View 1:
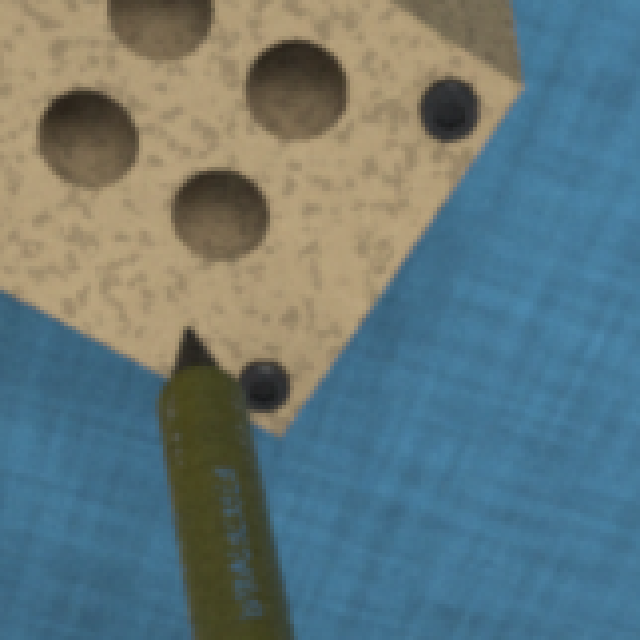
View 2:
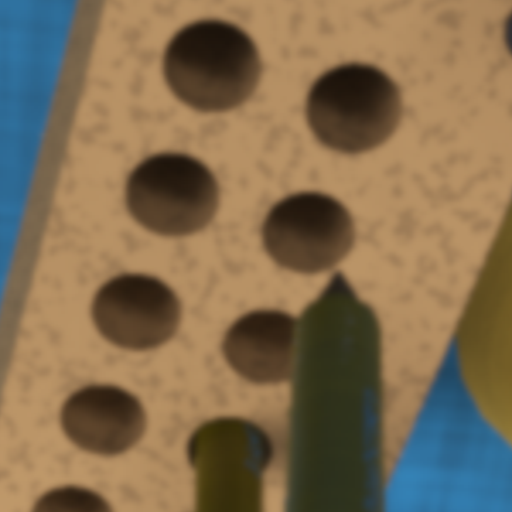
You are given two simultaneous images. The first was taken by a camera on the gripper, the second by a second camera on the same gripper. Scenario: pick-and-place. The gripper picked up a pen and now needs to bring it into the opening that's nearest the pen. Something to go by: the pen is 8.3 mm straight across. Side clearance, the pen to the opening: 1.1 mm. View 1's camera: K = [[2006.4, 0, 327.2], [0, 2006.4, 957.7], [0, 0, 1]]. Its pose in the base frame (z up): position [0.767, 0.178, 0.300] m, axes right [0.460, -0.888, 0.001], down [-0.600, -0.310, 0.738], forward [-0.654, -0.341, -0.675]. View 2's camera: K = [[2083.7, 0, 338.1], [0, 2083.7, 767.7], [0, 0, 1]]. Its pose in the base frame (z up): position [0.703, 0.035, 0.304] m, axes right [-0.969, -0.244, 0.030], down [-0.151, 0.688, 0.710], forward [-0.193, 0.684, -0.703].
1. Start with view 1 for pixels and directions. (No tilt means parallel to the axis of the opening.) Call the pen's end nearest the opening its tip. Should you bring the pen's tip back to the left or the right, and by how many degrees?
The right, 8°
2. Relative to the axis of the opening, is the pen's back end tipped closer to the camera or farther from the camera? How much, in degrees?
1° closer
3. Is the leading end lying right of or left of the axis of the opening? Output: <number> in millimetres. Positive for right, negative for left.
-2.3
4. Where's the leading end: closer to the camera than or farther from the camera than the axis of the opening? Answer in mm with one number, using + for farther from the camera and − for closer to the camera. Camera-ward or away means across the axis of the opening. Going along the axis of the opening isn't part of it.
-2.8
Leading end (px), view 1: (188, 329)
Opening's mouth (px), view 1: (220, 216)
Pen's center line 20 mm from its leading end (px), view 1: (208, 444)
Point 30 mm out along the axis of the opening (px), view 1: (209, 366)
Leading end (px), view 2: (338, 274)
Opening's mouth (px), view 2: (353, 108)
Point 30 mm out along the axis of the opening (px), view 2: (364, 259)
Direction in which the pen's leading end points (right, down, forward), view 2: [0.01, -0.61, 0.79]
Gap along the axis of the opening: 28.4 mm
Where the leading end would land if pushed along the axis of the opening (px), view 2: (331, 131)
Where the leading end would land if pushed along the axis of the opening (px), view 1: (200, 189)
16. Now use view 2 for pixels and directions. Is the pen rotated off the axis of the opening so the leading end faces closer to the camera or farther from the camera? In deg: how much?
8° farther
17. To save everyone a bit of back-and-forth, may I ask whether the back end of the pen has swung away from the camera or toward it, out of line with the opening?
Toward
